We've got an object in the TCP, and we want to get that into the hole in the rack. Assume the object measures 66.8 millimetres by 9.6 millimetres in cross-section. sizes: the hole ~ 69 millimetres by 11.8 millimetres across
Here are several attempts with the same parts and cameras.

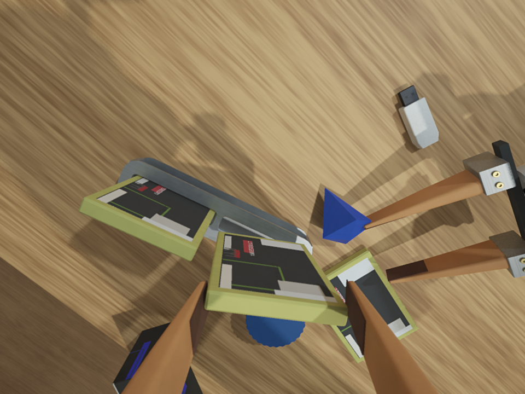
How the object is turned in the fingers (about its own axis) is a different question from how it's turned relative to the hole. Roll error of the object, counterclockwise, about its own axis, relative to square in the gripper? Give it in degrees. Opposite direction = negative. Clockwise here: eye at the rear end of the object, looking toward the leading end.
-12
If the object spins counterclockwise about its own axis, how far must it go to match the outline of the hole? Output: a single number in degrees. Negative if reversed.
-16
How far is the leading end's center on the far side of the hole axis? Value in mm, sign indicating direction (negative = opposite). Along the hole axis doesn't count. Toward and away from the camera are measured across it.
-2.7
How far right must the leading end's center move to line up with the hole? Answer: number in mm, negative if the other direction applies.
-1.3
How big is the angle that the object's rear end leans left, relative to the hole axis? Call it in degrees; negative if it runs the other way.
-4

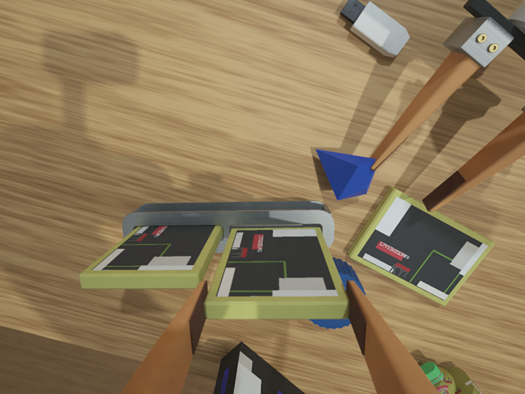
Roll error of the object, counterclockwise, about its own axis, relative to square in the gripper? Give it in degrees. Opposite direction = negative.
0
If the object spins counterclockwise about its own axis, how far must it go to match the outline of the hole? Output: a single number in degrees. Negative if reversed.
0
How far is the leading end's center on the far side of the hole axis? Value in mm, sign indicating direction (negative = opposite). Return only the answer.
0.6
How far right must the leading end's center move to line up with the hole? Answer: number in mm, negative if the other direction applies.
0.0
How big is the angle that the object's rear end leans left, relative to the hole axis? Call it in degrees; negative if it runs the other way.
0

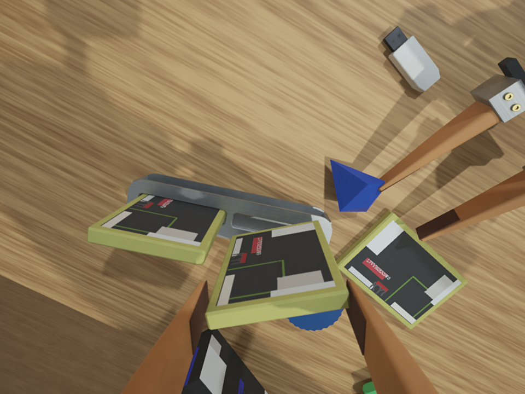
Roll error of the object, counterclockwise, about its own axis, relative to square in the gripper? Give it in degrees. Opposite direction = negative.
10
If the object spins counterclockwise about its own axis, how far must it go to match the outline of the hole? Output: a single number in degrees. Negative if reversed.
-24
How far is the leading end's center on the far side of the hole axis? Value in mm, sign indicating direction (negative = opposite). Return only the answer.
0.0
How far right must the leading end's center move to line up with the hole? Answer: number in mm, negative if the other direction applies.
0.0
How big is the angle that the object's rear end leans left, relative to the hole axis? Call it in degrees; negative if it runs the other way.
0

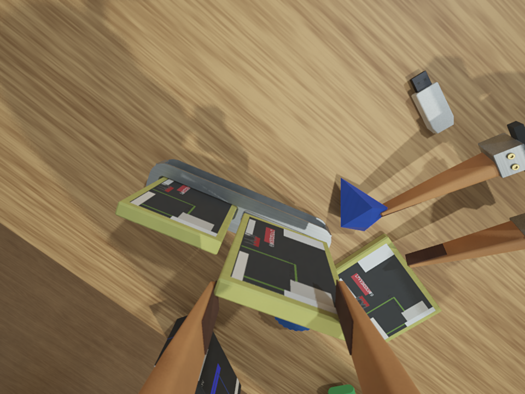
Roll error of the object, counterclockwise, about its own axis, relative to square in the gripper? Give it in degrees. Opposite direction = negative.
-21
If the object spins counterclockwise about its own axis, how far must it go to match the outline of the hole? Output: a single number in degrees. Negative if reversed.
-3
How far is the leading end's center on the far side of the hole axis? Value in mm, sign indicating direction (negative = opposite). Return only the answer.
-9.6
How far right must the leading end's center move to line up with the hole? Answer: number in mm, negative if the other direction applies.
-3.1
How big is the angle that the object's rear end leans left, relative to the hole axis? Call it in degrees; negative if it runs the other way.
1

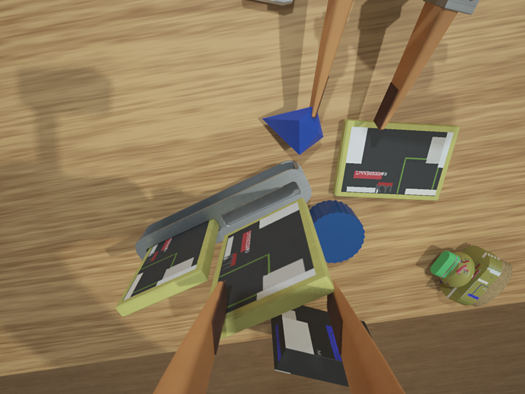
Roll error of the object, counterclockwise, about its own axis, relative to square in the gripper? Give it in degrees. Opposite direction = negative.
27
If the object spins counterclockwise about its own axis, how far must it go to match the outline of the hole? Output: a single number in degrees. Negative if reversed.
-3
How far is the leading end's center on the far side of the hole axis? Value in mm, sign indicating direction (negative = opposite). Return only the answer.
0.9
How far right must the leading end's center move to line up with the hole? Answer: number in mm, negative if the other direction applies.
-3.1
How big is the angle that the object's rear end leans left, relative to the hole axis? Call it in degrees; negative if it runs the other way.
2

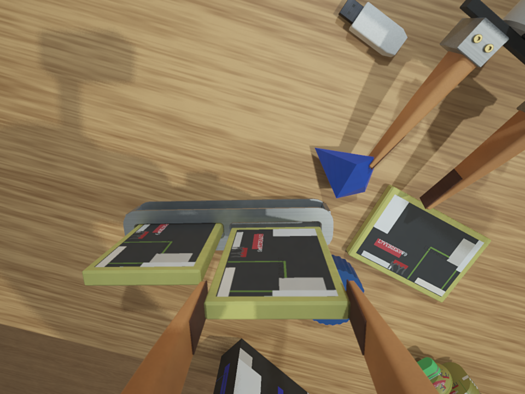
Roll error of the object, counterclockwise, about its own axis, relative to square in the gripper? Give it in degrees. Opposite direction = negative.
0
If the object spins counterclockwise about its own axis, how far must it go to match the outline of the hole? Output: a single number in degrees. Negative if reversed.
0
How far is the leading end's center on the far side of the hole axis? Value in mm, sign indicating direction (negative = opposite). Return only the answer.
0.8
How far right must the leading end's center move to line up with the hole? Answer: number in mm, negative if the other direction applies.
-0.2
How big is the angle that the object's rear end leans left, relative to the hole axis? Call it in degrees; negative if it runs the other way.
0

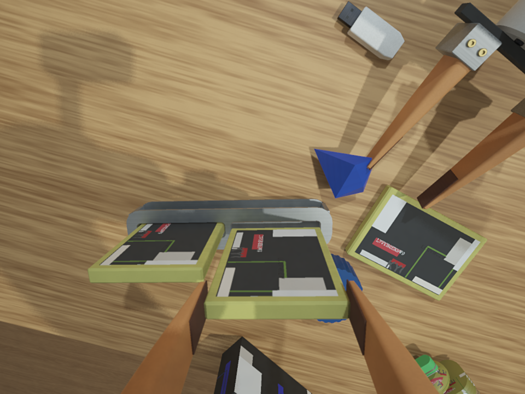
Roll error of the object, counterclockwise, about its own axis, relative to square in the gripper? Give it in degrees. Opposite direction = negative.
0
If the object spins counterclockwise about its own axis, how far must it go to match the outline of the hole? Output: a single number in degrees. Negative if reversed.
0
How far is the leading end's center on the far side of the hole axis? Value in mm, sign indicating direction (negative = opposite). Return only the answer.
0.0
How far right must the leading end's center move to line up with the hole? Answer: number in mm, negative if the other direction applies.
0.0
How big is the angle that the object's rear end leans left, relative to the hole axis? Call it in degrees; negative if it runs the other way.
0

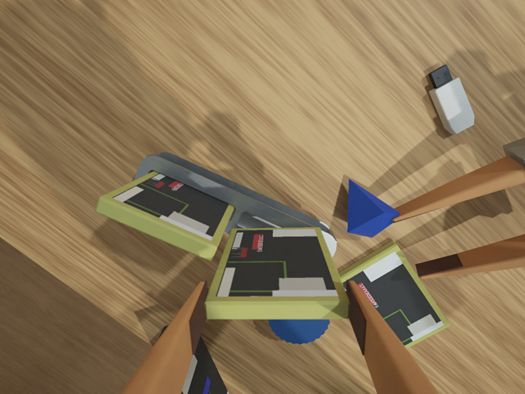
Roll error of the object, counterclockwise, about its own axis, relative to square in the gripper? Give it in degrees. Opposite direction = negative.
0
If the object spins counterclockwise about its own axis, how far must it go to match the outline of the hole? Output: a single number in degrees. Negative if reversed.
-26
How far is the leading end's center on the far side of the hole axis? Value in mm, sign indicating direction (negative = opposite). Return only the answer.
-3.6
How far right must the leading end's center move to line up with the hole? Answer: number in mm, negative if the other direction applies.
3.9
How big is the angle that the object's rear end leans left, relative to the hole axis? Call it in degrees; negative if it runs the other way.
0
